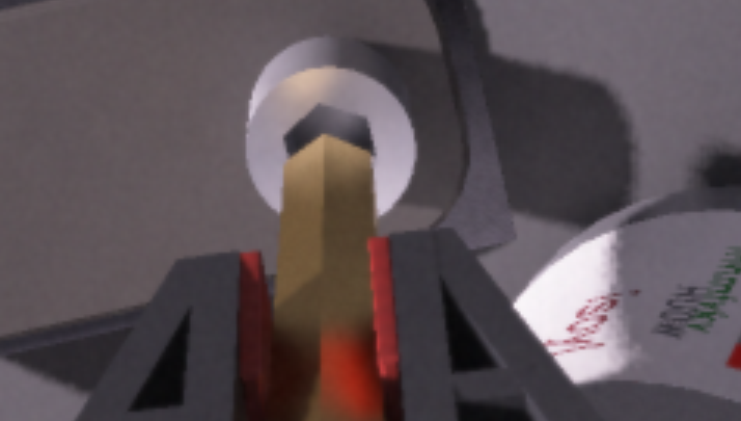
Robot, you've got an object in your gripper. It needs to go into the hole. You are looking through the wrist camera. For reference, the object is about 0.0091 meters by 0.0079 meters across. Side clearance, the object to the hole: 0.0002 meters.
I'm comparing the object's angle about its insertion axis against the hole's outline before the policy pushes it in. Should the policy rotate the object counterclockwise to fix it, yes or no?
Yes.
